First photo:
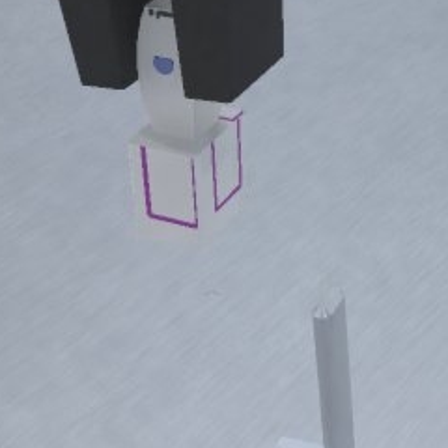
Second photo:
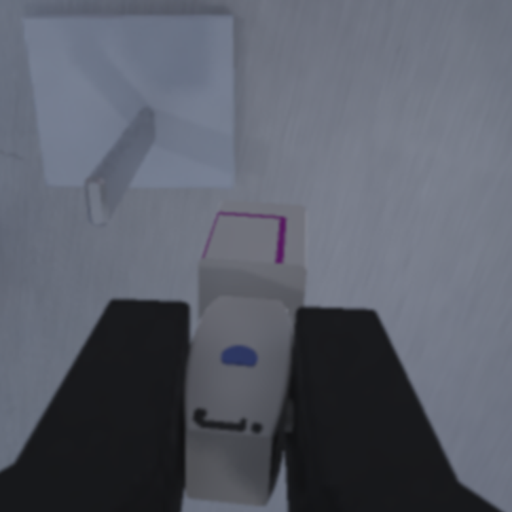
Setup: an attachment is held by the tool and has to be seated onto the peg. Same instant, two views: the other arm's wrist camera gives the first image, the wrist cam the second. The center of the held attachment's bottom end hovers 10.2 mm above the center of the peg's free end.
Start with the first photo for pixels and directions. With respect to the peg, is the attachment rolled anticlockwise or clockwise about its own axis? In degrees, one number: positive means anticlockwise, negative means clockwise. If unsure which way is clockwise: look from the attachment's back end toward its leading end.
-2

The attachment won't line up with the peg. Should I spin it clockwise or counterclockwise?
Spin it 2° counterclockwise.

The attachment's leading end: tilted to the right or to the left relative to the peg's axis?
Left

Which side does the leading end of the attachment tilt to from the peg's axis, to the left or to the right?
Left

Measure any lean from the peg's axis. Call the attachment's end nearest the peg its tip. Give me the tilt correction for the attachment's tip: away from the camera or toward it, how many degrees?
Toward the camera, 2°

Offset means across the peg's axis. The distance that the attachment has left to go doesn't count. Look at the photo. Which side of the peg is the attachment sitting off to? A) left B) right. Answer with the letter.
A

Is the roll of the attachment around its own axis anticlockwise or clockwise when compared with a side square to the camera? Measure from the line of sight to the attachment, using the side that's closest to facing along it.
Clockwise

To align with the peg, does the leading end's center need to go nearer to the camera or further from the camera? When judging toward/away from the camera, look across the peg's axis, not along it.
Nearer

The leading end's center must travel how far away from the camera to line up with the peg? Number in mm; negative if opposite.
-19
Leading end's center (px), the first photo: (193, 219)
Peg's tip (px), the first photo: (328, 299)
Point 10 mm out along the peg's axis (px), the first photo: (324, 255)
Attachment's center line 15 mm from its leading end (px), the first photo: (189, 152)
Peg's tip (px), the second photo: (95, 203)
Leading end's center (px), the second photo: (260, 257)
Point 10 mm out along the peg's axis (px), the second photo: (80, 226)
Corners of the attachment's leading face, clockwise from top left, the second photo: (219, 198), (307, 204), (298, 312), (217, 305)
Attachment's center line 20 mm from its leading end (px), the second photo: (249, 324)
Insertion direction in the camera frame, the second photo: [0.02, -0.39, 0.92]
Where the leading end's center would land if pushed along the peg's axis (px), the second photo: (259, 232)
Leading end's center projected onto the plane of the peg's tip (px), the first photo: (200, 262)
